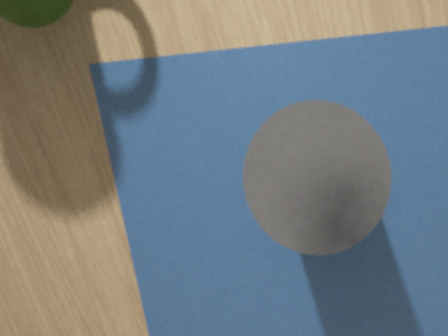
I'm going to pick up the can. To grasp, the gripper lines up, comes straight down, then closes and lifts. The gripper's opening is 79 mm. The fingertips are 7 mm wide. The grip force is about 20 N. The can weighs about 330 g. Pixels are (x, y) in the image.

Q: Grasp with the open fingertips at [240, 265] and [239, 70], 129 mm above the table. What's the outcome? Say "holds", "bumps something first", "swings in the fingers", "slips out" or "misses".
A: misses
